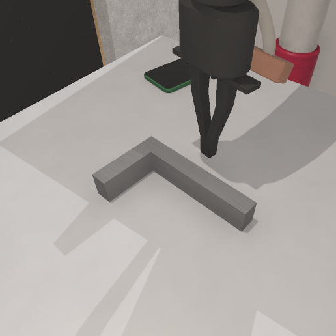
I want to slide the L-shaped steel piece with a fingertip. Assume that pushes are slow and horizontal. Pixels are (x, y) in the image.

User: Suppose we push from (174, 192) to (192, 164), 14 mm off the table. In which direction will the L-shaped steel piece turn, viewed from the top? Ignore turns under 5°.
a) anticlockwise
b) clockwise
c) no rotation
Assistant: a
